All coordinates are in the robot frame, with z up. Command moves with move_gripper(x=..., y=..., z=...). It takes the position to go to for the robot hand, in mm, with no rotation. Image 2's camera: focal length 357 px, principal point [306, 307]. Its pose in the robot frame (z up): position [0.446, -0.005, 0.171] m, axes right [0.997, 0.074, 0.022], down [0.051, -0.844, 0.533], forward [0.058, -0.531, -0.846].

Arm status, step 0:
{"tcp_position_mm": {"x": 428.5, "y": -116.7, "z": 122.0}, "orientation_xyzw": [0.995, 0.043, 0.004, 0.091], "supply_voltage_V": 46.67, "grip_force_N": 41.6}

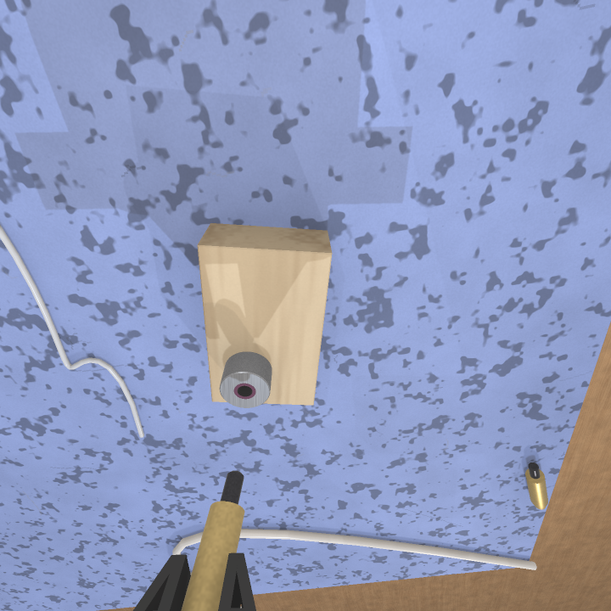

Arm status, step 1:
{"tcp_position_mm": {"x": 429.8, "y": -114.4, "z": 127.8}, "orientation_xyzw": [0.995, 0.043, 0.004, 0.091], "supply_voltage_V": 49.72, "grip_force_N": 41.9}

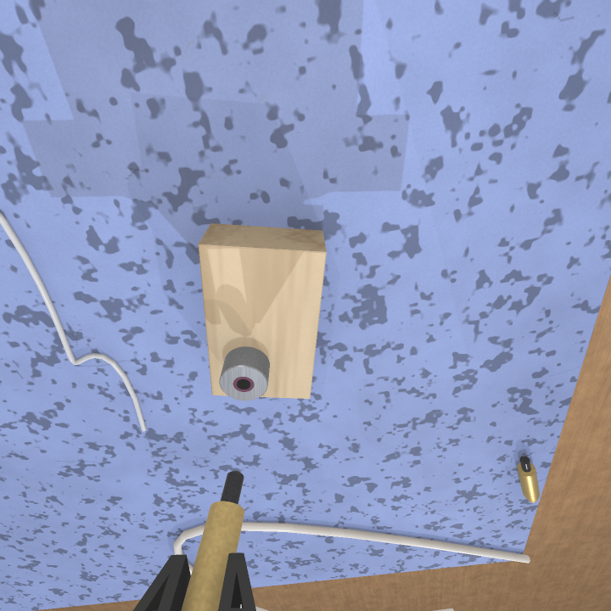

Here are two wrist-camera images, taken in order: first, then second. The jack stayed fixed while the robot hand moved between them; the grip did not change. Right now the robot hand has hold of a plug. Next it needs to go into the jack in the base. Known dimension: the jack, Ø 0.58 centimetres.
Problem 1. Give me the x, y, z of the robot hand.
{"x": 429.8, "y": -114.4, "z": 127.8}
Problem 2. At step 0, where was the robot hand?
{"x": 428.5, "y": -116.7, "z": 122.0}
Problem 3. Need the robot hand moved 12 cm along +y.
move_gripper(x=429.8, y=5.6, z=127.8)
